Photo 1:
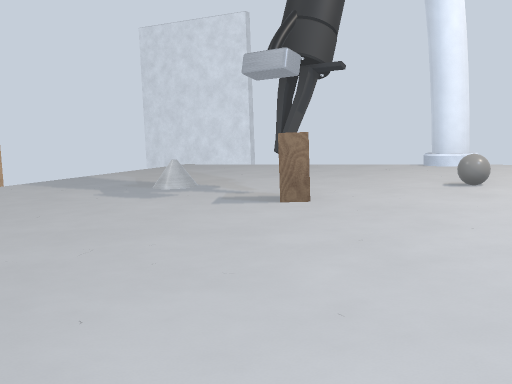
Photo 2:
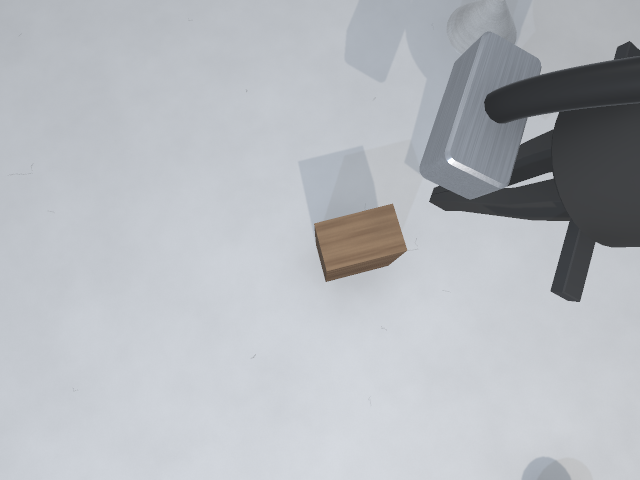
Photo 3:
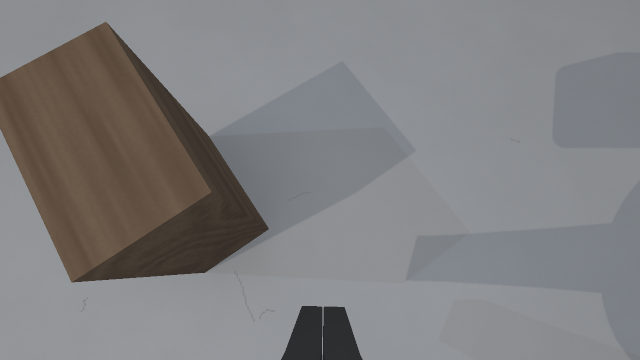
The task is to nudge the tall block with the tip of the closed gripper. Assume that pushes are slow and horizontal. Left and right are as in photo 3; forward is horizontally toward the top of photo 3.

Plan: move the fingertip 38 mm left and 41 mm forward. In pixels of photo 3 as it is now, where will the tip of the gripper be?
[187, 176]

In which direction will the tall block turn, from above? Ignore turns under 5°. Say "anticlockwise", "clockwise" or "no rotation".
anticlockwise
